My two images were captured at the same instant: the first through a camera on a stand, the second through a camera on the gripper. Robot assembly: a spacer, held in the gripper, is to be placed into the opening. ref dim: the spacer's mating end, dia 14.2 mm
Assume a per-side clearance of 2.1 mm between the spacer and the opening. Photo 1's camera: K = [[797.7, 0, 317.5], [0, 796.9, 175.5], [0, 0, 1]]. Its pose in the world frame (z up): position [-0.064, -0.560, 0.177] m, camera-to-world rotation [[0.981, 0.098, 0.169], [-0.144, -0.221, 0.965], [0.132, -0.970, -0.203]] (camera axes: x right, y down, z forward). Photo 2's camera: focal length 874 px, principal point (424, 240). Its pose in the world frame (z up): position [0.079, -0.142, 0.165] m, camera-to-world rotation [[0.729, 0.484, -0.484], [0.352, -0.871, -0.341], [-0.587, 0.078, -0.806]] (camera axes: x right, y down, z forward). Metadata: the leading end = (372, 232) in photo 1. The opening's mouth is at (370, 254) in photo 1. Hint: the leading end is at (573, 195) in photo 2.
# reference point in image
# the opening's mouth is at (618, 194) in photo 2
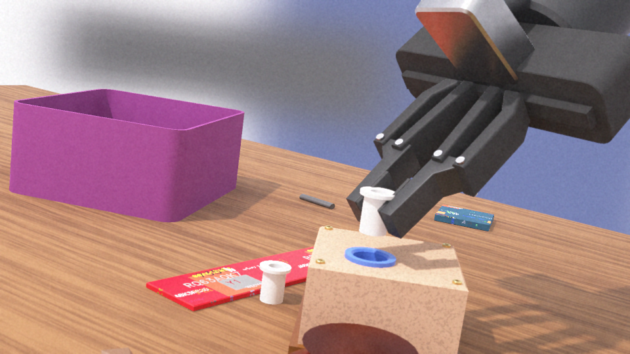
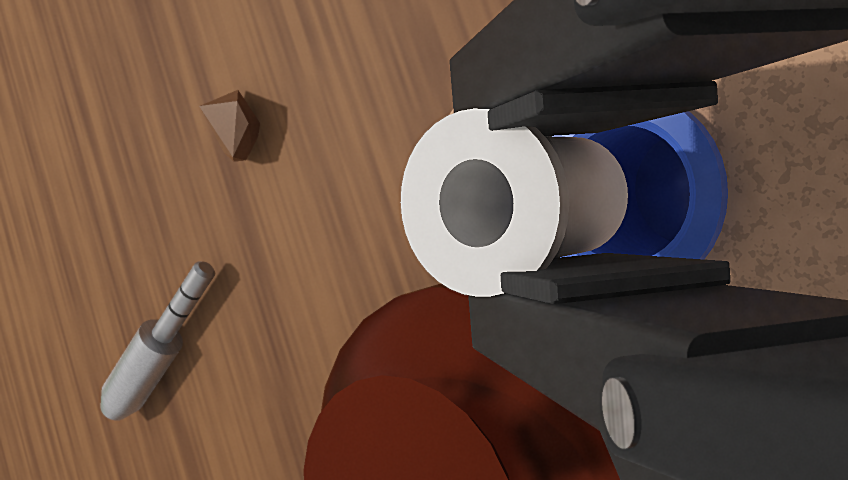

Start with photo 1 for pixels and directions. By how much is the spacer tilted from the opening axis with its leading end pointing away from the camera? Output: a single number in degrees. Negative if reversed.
0
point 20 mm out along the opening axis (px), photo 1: (376, 218)
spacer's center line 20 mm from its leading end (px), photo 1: (378, 195)
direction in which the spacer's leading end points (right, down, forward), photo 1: [-0.13, 0.97, 0.20]
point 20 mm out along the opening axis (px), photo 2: (547, 200)
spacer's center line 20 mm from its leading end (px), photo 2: (486, 202)
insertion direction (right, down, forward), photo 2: [0.59, -0.08, 0.81]
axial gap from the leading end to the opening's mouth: 0.0124 m
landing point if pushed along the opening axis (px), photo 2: (614, 191)
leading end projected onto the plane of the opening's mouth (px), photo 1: (369, 254)
